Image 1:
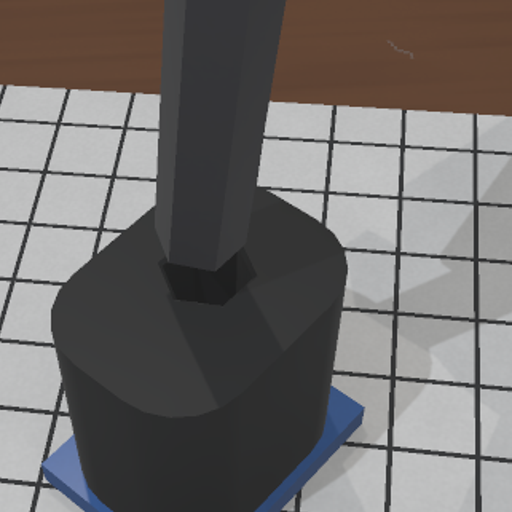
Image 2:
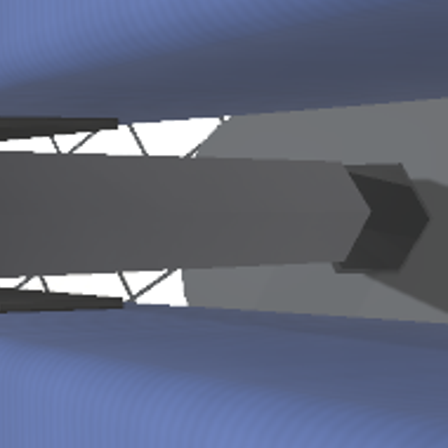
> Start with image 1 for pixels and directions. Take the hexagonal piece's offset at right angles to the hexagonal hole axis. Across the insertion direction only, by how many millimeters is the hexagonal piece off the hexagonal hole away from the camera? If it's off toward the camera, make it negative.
-1 mm
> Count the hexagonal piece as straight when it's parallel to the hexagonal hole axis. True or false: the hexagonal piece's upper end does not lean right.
false
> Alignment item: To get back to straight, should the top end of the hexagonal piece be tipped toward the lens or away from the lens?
The top end should be tipped 4.4° away from the lens.
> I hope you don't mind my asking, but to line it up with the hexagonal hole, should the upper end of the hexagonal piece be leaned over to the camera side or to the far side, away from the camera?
Far side
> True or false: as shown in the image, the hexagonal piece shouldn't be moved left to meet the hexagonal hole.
True
